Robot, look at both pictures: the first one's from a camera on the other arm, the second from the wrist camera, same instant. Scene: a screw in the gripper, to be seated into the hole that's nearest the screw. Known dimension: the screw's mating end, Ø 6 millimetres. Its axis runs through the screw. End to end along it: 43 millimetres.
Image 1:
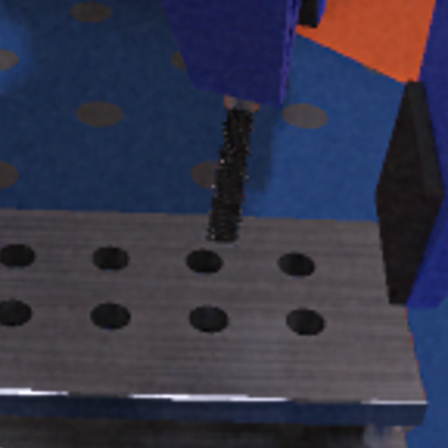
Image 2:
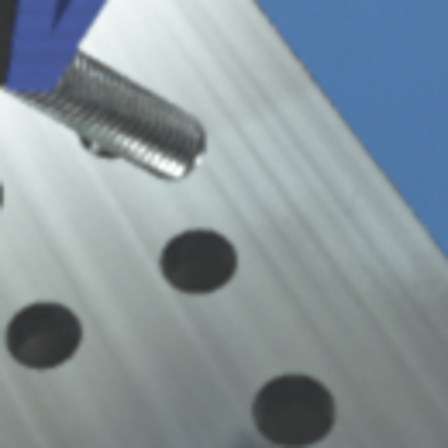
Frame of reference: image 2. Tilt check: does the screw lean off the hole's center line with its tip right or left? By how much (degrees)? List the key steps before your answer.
Tip at [179, 149]
10 mm back along its center line: [104, 106]
If it were straight, that would be at [167, 76]
The difference has a component of 67.0 px left
At about 12.87 px/mm, that's 67.0 / 12.87 = 5.2 mm
Its rear end leans asin(5.2 / 10) = 31° that way, so its tip points right
Answer: 31° right

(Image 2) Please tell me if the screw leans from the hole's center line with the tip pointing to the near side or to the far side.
far side
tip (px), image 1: [221, 242]
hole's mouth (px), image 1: [208, 319]
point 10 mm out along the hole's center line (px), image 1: [214, 273]
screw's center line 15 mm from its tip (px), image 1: [235, 150]
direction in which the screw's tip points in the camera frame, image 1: [-0.13, 0.98, 0.17]
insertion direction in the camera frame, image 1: [-0.02, 0.75, 0.66]
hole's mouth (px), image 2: [198, 261]
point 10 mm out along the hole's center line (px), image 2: [188, 199]
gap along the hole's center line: 16.6 mm
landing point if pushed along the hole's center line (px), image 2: [195, 255]
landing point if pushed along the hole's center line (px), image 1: [212, 319]

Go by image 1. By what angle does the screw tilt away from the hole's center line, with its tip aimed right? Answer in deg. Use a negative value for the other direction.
-2
